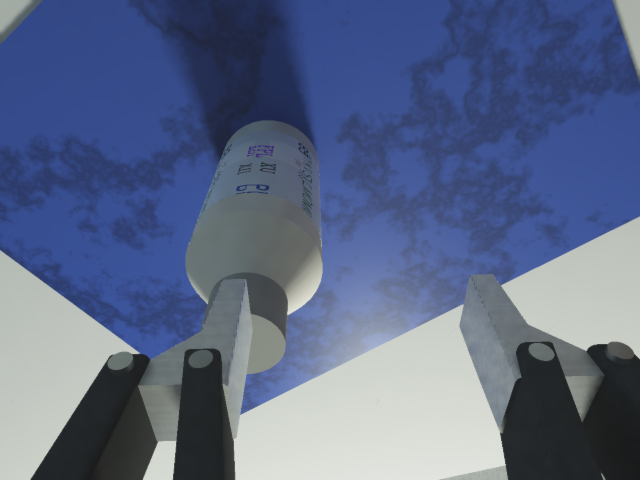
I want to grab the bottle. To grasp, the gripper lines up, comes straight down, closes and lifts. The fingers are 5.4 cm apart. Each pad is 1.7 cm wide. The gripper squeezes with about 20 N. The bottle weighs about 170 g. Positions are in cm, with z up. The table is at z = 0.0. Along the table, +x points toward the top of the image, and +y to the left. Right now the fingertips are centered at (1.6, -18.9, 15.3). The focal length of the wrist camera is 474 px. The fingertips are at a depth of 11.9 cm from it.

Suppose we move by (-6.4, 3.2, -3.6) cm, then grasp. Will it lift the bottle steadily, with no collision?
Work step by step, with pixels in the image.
Open fingertips: (191, 368) and (330, 365)
Their height above the table: 11.6 cm
Way in: clear.
Between the pads: nothing. They close 0.8 cm to the side of it.
Answer: No.

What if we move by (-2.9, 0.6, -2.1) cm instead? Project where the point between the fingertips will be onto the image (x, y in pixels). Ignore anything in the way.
(330, 327)

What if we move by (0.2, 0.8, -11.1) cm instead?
(318, 134)
